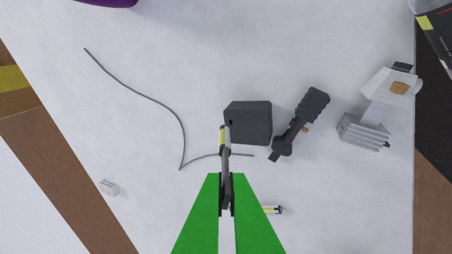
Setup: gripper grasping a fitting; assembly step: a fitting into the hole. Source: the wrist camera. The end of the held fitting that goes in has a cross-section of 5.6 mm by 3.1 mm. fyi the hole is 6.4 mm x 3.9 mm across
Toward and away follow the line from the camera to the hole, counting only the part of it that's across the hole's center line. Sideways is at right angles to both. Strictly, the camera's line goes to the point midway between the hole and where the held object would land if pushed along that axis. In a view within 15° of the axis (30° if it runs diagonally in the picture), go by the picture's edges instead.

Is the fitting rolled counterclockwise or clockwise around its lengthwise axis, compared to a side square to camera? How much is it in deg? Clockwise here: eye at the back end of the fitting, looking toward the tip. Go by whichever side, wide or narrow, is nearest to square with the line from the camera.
Can't tell exactly from this view: probably between 43.0° clockwise and 10.0° counterclockwise. I'd look again from closer, or from another side.
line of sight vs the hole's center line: 32.6°

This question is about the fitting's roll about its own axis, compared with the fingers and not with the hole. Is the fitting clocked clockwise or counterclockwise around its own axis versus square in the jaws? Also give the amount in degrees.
Hard to tell from this view: somewhere between 21.0° clockwise and 32.0° counterclockwise. A closer look or another angle would help.
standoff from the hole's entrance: 19 mm

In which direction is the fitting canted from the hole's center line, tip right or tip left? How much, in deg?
left, 17.0°

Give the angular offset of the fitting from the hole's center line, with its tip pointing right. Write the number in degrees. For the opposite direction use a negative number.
-17.0

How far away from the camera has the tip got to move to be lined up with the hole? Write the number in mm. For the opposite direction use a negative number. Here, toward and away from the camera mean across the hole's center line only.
4

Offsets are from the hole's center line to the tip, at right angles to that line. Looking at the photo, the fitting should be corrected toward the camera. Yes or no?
No
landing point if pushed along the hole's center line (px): (230, 117)

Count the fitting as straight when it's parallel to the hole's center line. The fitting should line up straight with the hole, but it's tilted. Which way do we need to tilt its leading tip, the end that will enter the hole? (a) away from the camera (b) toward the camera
b

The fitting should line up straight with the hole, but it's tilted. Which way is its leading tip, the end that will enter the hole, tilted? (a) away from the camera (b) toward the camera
a
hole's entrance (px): (230, 122)

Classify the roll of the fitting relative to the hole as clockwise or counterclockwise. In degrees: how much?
Can't tell exactly from this view: probably between 63.0° clockwise and 10.0° clockwise. I'd look again from closer, or from another side.
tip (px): (224, 125)
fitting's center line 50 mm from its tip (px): (225, 158)
